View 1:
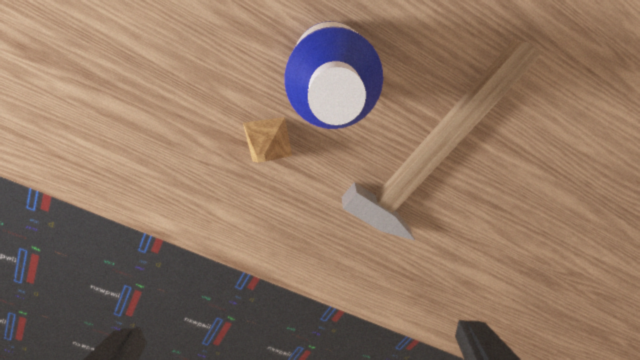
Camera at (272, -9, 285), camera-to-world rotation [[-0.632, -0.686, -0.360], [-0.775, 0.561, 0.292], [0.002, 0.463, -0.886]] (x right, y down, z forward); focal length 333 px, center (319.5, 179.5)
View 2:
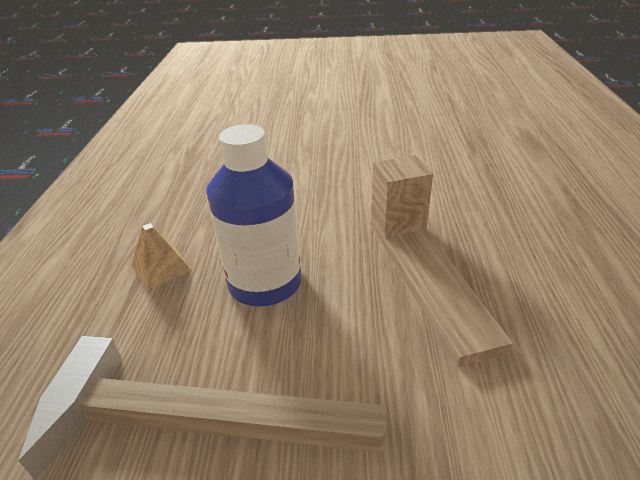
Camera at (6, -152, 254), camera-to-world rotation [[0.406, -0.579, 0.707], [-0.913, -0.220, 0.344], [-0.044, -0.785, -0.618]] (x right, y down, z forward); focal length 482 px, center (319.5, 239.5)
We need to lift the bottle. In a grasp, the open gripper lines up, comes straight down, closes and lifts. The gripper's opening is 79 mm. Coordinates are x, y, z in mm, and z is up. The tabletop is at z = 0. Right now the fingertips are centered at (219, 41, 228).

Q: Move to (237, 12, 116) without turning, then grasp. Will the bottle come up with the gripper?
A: Yes

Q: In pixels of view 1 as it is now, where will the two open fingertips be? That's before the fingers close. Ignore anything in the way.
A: (252, 98) and (408, 93)

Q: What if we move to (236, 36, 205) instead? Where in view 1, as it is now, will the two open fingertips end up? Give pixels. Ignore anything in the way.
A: (143, 225) and (413, 218)

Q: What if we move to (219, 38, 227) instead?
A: (156, 322) and (466, 315)

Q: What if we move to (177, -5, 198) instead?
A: (370, 262) and (604, 256)
